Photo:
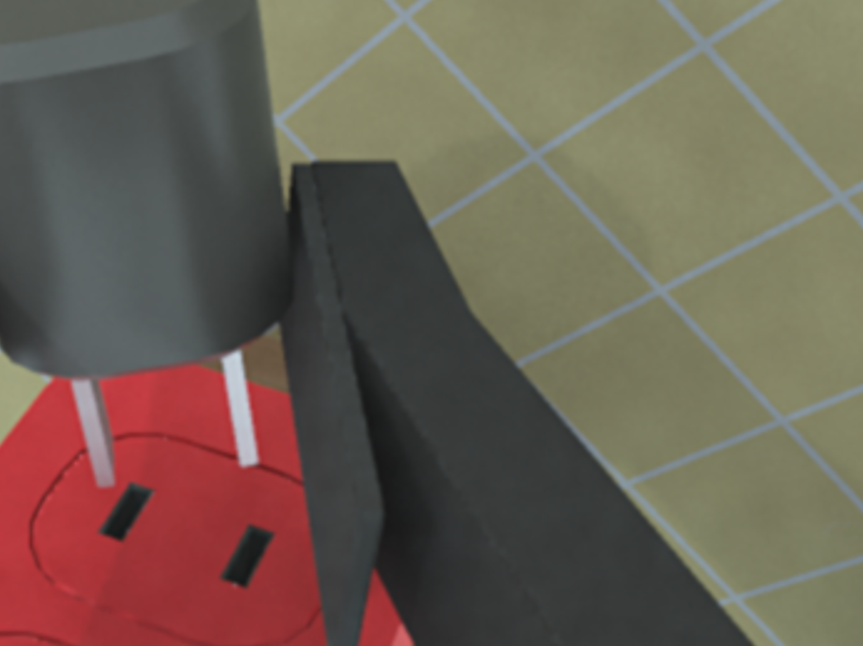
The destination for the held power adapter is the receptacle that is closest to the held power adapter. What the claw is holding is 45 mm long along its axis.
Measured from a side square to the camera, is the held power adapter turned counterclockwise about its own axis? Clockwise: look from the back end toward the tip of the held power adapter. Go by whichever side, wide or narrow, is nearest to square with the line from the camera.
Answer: no
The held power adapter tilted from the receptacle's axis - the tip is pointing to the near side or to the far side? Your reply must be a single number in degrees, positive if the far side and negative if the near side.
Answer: -4
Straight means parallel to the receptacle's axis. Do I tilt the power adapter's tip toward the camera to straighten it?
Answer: No.
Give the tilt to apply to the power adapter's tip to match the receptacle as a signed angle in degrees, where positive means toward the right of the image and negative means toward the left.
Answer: -11°
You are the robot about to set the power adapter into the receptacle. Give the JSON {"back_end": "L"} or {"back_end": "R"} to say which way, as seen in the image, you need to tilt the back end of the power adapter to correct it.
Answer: {"back_end": "R"}
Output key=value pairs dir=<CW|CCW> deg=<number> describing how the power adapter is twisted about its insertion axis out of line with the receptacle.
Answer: dir=CCW deg=28
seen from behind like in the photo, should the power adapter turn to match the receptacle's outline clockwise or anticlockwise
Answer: clockwise
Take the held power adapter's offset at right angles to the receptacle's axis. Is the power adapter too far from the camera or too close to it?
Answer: Too close to the camera, by 1.4 mm.
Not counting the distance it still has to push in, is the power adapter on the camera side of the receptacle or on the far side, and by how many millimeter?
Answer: On the camera side, 1.4 mm.
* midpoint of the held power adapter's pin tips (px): (176, 455)
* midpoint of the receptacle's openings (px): (186, 533)
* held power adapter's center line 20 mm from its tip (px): (138, 271)
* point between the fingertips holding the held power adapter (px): (127, 238)
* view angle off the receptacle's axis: 41 degrees
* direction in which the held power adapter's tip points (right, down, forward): [0.19, 0.82, 0.54]
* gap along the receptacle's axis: 11.9 mm
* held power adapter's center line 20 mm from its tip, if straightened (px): (183, 280)
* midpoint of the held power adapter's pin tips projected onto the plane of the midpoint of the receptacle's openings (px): (172, 543)
